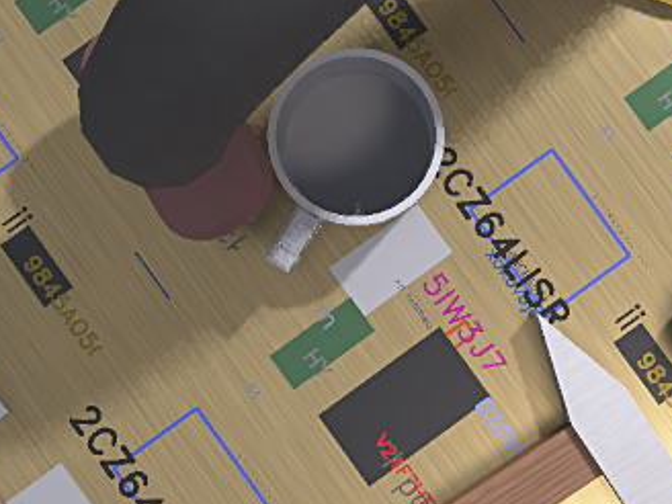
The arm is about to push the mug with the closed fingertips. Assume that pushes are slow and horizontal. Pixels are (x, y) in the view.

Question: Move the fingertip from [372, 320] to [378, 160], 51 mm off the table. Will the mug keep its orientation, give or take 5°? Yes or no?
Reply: No
